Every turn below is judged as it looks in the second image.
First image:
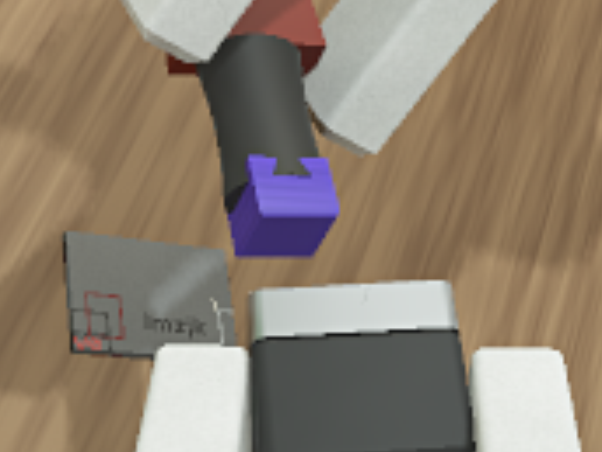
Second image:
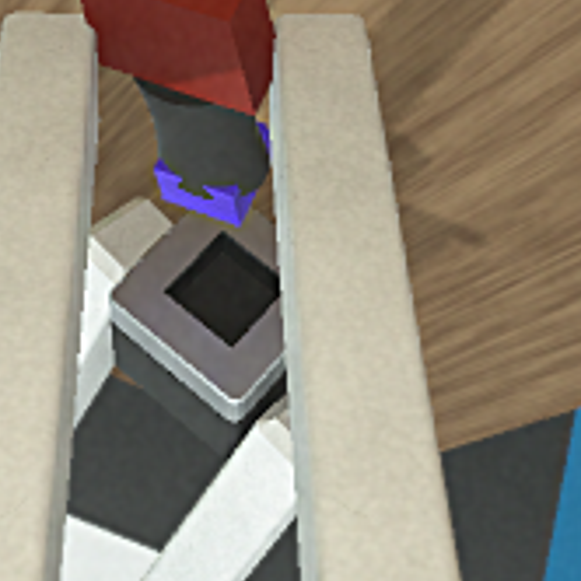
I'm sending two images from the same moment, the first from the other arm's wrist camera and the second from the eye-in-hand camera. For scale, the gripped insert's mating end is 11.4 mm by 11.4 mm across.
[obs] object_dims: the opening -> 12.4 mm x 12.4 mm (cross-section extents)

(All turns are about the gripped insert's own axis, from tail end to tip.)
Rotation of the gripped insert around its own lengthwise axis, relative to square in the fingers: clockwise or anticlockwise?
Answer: Clockwise
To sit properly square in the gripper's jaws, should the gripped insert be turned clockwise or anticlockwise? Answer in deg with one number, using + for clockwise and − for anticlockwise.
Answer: -25
